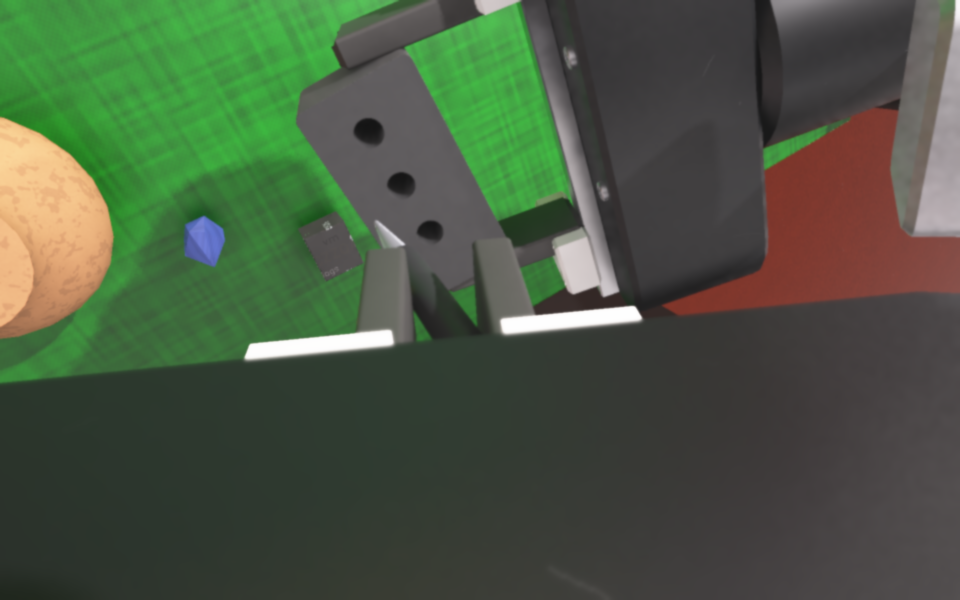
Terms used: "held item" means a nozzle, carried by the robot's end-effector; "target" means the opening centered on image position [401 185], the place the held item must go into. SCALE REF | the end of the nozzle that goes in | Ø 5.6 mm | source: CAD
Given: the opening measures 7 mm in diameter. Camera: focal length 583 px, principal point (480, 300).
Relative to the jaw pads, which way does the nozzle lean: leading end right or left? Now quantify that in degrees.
17° left
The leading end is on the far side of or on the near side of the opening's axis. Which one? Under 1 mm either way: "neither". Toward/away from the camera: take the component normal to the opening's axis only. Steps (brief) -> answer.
Leading end at (376, 222), opening at (401, 185)
Gap along the axis ≈ 3.2 mm
Pushed straight in, it lands at (375, 217)
Its miss has a component of 25.3 px to the far side
Scale that way ≈ 3.87 px/mm
Offset = 25.3 / 3.87 = 6.5 mm
Answer: far side
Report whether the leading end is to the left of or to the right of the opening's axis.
left
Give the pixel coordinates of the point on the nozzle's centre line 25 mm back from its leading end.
(406, 265)
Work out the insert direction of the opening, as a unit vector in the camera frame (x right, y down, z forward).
[-0.22, -0.52, 0.83]
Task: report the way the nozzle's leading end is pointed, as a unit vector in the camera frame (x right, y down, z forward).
[-0.39, -0.46, 0.79]
